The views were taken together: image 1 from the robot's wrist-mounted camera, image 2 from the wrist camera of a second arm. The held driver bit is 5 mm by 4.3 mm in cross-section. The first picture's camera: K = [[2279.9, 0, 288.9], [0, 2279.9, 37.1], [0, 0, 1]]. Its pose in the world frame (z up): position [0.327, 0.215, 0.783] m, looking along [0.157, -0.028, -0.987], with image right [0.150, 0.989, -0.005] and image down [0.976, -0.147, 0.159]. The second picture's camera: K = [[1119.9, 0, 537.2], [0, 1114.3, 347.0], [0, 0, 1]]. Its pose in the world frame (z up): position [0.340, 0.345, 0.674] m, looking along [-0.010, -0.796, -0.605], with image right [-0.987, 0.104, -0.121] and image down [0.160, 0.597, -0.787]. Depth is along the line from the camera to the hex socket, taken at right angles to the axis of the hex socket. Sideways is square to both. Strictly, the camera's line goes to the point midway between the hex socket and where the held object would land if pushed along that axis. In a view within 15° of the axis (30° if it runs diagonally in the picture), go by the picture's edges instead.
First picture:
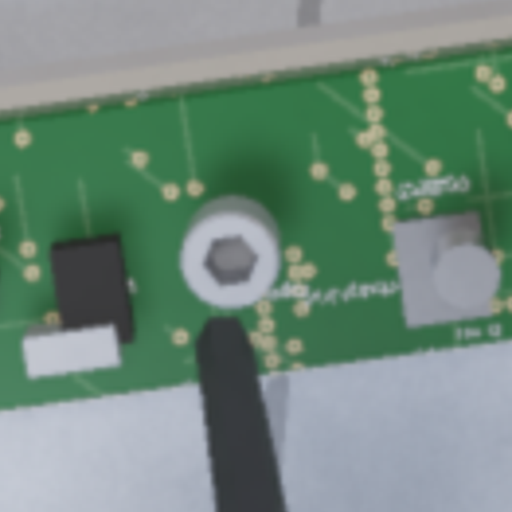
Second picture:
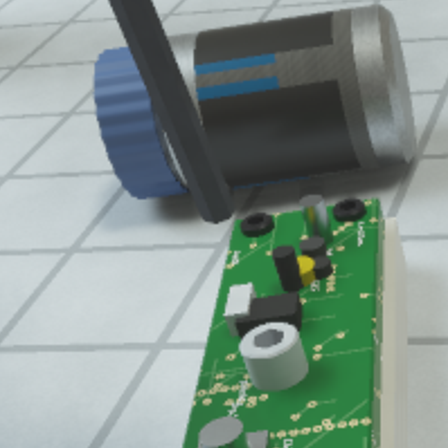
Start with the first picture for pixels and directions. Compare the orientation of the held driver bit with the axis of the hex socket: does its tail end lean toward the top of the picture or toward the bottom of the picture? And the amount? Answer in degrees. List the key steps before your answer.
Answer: Leading end at [223, 340]
30 mm back along its center line: [244, 469]
If it were straight, that would be at [209, 461]
The difference has a component of 8.5 px toward the bottom of the picture
At about 13.32 px/mm, that's 8.5 / 13.32 = 0.6 mm
Its tail end leans asin(0.6 / 30) = 1° that way, so its leading end points toward the top of the picture
Answer: 1 degree down

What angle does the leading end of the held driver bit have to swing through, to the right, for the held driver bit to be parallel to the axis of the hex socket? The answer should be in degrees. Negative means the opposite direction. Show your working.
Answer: Leading end at [223, 340]
30 mm back along its center line: [244, 469]
If it were straight, that would be at [209, 461]
The difference has a component of 35.3 px to the right
At about 13.91 px/mm, that's 35.3 / 13.91 = 2.5 mm
Its tail end leans asin(2.5 / 30) = 5° that way, so its leading end points to the left
Answer: 5

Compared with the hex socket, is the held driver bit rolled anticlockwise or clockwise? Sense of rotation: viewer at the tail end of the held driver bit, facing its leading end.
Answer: Clockwise

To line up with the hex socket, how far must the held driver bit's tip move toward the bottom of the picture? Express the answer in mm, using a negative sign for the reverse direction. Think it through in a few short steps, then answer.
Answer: Leading end at [223, 340], hex socket at [230, 260]
Gap along the axis ≈ 22.7 mm
Pushed straight in, it lands at [230, 270]
Its miss has a component of 10.1 px toward the bottom of the picture
Scale that way ≈ 10.26 px/mm
Offset = 10.1 / 10.26 = 1.0 mm
Answer: -1.0
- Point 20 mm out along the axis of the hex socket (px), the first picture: [223, 320]
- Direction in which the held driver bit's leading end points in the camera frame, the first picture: [-0.08, -0.18, 0.98]
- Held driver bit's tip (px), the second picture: [219, 215]
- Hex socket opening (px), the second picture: [268, 338]
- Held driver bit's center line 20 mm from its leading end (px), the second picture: [169, 94]
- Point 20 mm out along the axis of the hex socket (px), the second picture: [231, 230]
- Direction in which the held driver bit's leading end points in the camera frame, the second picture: [0.15, 0.73, 0.67]
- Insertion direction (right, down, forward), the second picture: [0.12, 0.79, 0.61]
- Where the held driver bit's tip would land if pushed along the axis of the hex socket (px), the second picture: [262, 339]

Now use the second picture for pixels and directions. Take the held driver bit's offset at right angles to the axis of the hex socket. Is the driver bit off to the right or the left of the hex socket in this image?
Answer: The left

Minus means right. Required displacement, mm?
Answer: -0.9 mm

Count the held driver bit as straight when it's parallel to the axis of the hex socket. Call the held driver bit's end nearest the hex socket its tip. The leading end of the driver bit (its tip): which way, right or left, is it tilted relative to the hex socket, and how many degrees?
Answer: Right, 3°
